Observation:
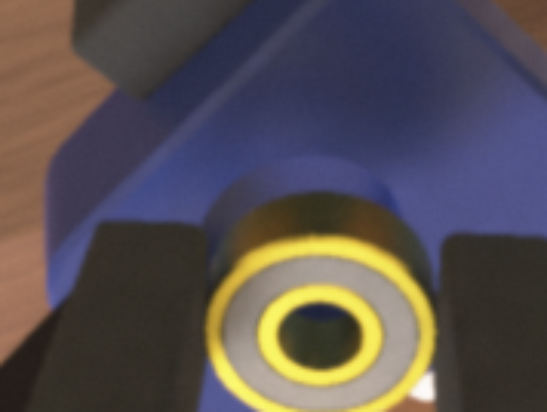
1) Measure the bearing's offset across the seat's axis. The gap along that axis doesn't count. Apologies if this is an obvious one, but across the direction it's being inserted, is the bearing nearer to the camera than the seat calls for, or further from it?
nearer
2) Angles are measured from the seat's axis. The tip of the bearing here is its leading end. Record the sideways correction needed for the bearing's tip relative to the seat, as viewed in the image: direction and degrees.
Left, 10°
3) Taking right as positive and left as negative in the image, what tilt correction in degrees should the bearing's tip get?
-10°
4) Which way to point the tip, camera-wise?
Toward the camera.
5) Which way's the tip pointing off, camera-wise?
Away from the camera.
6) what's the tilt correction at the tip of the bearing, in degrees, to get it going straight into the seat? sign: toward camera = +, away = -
+3°
